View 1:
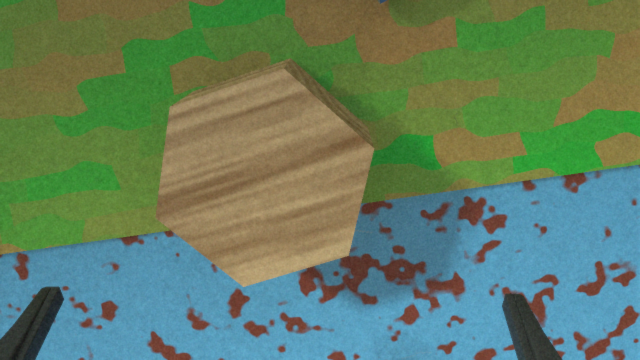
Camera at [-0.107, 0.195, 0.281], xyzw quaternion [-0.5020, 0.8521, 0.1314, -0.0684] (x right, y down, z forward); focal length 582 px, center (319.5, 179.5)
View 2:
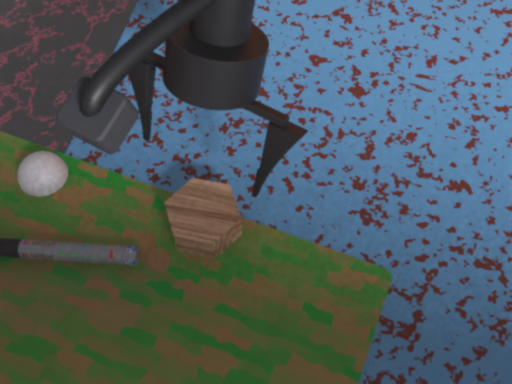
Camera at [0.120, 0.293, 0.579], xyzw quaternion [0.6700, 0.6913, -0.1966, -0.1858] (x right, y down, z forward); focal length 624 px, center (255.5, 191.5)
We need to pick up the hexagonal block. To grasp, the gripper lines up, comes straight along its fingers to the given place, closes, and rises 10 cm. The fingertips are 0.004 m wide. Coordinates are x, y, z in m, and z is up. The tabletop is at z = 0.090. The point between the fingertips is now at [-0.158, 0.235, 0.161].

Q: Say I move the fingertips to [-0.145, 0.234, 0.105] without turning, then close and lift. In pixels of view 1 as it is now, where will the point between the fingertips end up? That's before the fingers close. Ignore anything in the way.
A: [279, 175]

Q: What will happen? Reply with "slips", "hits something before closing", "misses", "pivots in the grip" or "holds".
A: holds

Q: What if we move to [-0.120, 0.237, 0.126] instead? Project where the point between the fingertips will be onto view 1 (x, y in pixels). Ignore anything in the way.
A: [217, 124]

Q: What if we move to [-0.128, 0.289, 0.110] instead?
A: [100, 218]

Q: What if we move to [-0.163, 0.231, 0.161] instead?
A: [308, 308]

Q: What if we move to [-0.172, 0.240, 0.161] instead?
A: [295, 350]

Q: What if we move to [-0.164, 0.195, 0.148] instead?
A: [444, 219]

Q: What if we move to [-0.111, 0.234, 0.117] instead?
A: [215, 88]

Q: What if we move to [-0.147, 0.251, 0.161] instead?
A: [200, 287]
